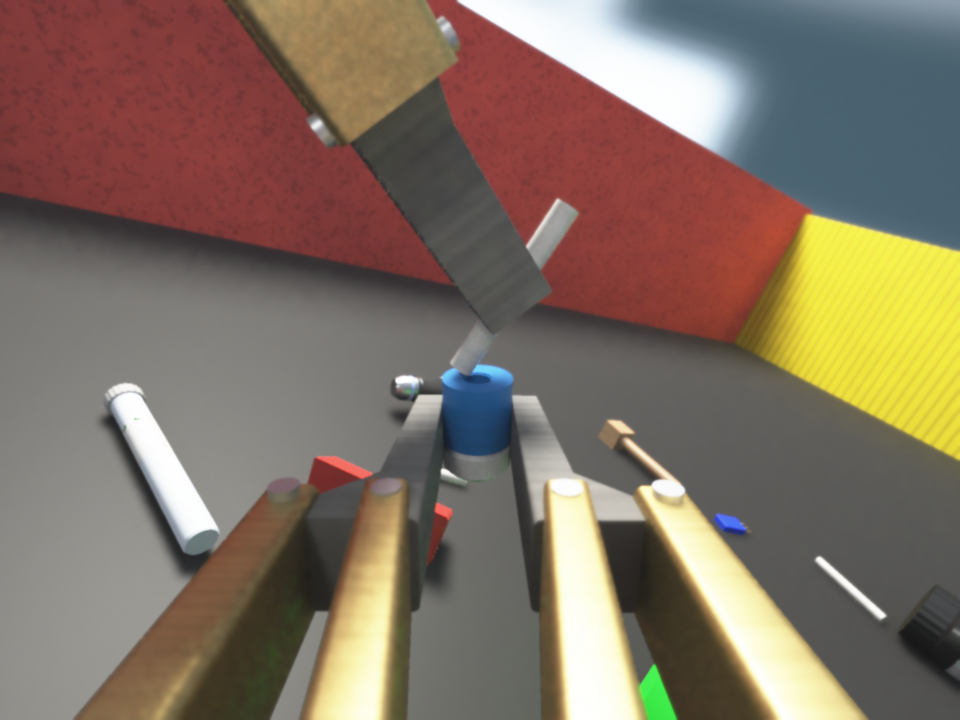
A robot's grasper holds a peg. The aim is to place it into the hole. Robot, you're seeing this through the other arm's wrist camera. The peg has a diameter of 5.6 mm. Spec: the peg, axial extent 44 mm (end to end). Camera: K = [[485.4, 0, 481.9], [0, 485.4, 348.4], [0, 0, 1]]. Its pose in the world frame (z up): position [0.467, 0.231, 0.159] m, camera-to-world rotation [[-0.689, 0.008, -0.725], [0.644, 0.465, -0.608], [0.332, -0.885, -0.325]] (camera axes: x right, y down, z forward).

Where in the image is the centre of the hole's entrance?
(477, 377)
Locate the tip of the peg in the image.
(460, 368)
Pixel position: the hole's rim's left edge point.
(464, 377)
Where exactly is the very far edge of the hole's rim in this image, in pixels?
(477, 373)
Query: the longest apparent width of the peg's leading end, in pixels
24 px
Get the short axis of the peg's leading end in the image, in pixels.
7 px
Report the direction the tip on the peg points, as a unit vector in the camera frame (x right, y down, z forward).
[-0.54, 0.81, 0.23]
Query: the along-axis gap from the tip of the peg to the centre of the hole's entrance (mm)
1.7 mm
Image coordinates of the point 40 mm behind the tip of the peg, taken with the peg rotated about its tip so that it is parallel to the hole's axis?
(460, 191)
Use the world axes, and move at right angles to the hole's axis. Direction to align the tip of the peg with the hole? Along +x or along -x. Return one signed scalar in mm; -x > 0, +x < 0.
1.7
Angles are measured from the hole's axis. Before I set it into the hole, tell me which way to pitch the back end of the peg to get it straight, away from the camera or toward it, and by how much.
Toward the camera by 2.7°
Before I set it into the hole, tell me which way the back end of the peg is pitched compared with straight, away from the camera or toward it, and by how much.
Away from the camera by 2.7°
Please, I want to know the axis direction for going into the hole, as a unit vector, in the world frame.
[-0.22, 0.23, -0.95]
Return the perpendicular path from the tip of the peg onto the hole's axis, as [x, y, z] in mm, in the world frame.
[-1.7, 3.8, 1.3]
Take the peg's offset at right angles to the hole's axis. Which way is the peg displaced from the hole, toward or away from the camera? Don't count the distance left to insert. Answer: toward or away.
away
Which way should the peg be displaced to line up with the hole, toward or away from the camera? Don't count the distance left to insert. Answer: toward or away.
toward
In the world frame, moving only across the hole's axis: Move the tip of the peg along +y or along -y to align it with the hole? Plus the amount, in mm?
+y, 3.8 mm
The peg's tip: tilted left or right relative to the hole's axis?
Left
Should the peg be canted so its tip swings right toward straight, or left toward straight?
Right
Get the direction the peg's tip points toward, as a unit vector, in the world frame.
[0.22, -0.11, -0.97]
